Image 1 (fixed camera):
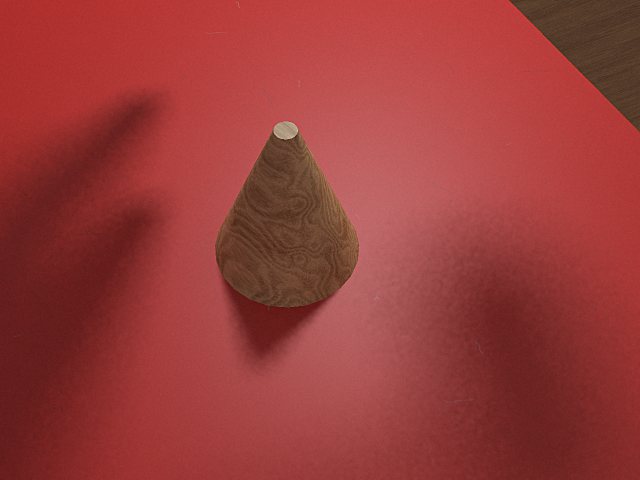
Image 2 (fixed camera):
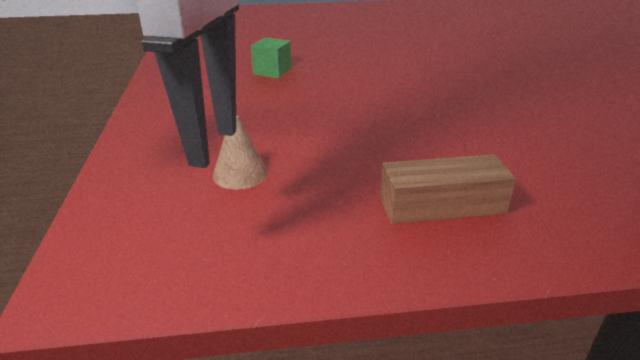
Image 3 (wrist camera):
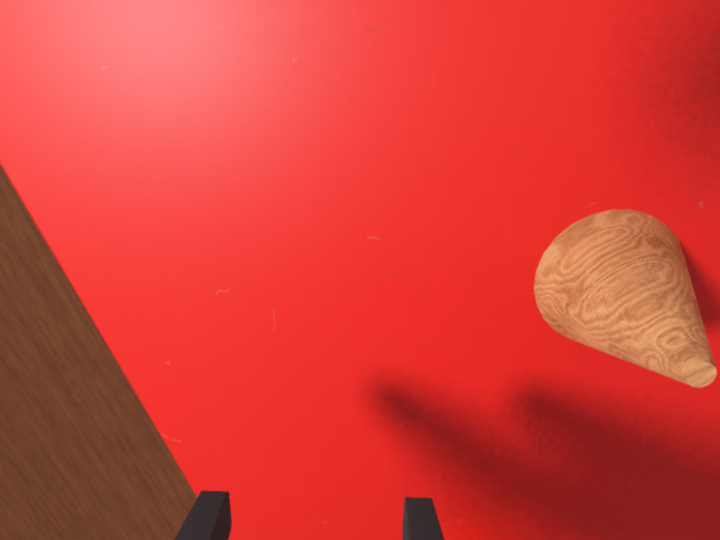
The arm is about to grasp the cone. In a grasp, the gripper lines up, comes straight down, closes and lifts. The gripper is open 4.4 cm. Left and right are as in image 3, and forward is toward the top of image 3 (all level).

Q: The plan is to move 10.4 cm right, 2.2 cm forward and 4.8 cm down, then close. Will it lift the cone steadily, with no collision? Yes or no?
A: Yes

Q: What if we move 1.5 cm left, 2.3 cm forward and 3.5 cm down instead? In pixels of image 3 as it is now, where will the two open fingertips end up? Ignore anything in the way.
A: (200, 355) and (349, 360)

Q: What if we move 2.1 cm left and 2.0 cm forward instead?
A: (137, 443) and (319, 449)

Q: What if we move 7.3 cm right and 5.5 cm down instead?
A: (478, 384) and (606, 388)

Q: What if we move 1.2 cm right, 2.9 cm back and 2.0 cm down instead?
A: (294, 528) and (437, 533)

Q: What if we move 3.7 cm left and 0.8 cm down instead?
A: (102, 481) and (265, 486)
